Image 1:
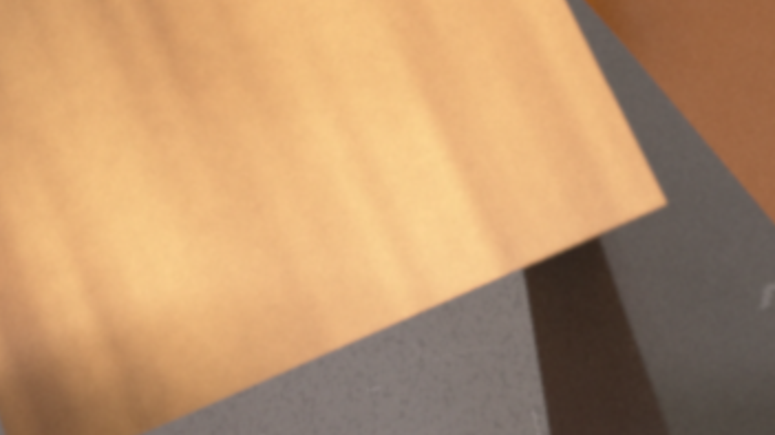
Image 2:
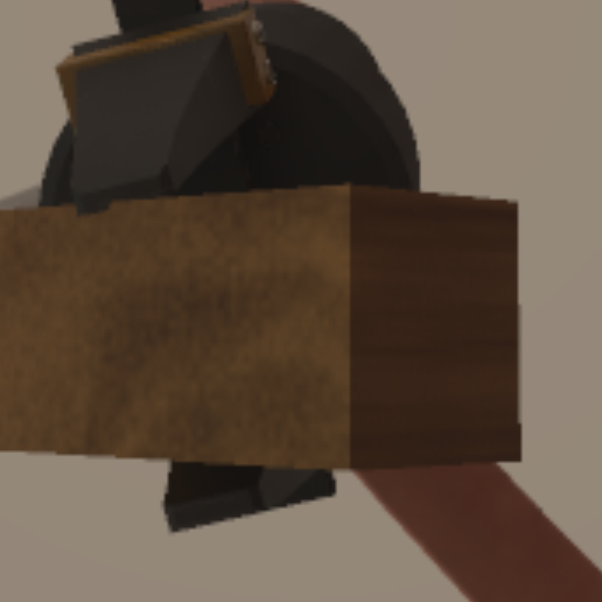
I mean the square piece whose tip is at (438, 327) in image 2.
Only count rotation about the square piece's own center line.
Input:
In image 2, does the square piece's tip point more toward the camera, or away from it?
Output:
Toward
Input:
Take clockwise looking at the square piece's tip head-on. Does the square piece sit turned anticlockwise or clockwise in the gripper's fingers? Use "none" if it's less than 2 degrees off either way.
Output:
Clockwise
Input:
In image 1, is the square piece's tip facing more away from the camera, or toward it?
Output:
Away
